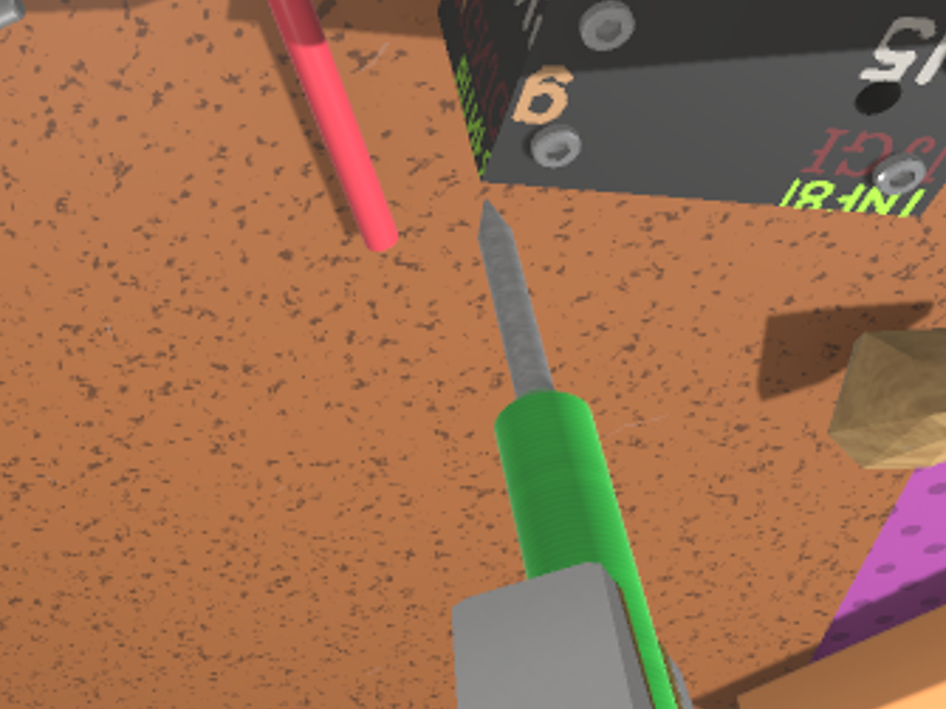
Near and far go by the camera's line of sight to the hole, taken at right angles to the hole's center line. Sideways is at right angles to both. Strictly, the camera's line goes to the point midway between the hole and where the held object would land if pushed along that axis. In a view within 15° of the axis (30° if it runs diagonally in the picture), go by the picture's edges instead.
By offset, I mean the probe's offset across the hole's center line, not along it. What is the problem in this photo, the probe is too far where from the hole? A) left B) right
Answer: A

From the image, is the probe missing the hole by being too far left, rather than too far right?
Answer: Yes
